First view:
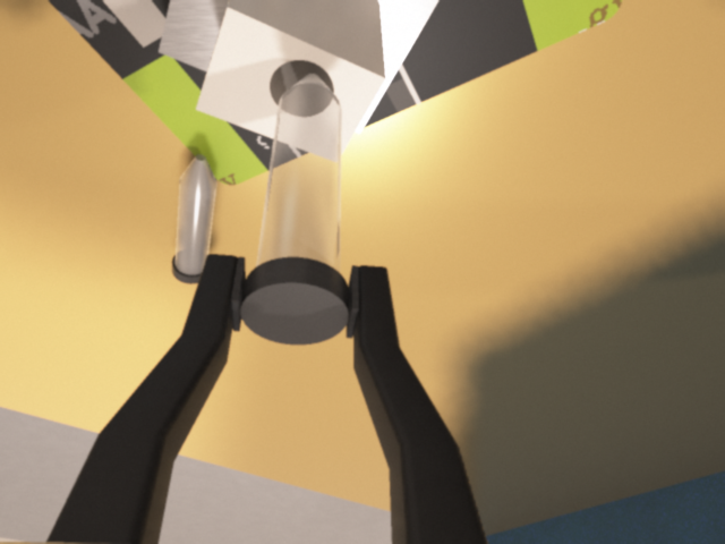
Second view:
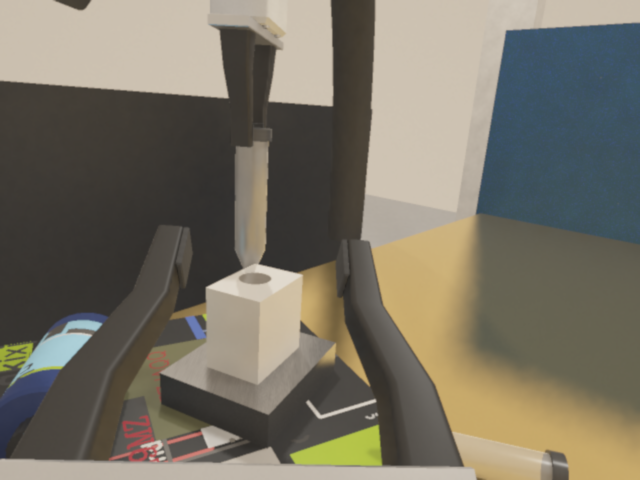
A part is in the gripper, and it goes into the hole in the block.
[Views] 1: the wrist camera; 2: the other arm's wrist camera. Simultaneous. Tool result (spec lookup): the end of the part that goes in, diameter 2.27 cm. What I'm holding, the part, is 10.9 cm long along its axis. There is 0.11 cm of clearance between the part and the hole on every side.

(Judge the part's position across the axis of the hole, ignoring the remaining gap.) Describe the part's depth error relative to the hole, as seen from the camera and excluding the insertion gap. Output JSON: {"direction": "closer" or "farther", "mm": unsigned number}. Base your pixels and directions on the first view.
{"direction": "closer", "mm": 5.5}
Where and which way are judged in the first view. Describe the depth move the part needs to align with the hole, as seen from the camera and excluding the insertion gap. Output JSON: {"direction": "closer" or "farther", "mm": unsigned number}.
{"direction": "farther", "mm": 5.5}
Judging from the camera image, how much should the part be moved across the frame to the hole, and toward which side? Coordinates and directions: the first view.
3.7 mm toward the left
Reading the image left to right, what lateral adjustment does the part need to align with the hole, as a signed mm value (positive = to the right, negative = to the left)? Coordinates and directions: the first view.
-3.7 mm
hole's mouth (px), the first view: (301, 89)
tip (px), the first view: (312, 80)
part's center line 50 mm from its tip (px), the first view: (306, 165)
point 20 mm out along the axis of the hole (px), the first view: (299, 120)
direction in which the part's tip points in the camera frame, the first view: [-0.02, -0.77, 0.64]
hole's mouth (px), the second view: (255, 278)
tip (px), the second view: (249, 274)
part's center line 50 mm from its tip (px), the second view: (250, 210)
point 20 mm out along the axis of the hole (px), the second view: (255, 253)
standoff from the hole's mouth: 1.5 mm
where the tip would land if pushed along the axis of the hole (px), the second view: (249, 275)
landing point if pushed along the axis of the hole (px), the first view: (312, 78)
